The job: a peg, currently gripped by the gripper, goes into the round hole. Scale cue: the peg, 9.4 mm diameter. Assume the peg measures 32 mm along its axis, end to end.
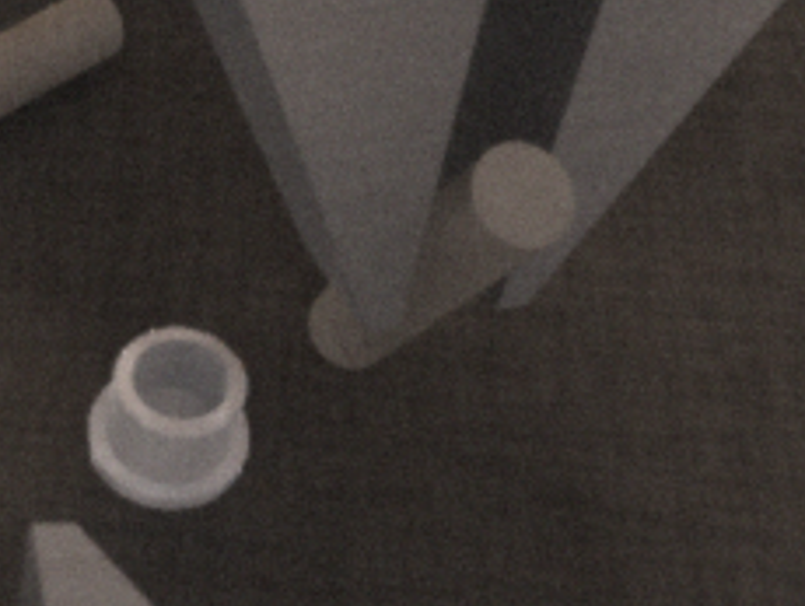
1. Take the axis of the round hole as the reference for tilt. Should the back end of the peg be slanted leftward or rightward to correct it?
It should be slanted leftward.
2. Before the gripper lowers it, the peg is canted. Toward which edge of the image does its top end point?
Right
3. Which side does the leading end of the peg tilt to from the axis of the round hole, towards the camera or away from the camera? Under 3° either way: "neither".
away
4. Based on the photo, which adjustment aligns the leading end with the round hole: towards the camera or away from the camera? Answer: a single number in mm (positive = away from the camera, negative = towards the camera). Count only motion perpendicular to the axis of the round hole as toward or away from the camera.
-8.9
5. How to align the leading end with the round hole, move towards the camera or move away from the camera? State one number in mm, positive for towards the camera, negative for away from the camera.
+8.9
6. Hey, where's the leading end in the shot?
[350, 326]
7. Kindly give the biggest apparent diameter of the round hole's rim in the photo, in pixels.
98 px
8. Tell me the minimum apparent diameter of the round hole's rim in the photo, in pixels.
79 px
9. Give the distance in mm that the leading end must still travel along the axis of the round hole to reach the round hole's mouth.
5.2 mm
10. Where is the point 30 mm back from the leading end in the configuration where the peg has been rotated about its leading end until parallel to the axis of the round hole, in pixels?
[436, 109]
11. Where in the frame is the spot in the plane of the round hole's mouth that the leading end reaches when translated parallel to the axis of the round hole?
[338, 356]
